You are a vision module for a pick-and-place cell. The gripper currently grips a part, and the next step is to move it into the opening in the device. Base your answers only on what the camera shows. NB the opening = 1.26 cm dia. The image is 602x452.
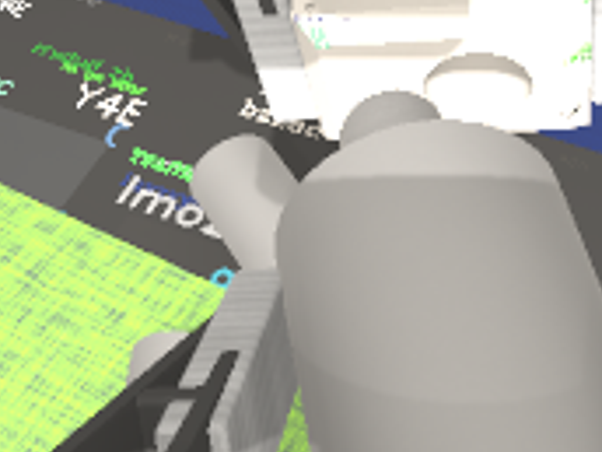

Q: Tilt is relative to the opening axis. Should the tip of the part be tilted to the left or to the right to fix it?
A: The tip should be tilted to the right.

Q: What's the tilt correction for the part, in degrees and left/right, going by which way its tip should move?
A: 12° right

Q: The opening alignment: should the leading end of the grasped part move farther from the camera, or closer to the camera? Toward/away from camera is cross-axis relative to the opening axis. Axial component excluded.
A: closer

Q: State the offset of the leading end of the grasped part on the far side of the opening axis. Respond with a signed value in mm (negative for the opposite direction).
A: 5.4

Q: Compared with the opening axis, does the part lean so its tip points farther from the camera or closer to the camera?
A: farther

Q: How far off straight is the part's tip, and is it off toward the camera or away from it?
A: 13°, away from the camera
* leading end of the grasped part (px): (390, 129)
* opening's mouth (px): (477, 87)
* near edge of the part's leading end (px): (386, 91)
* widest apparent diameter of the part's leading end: 100 px
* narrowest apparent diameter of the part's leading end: 75 px
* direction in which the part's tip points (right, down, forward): [-0.21, -0.71, 0.68]
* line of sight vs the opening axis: 52°
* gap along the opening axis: 1.9 mm
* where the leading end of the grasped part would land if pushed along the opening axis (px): (390, 116)
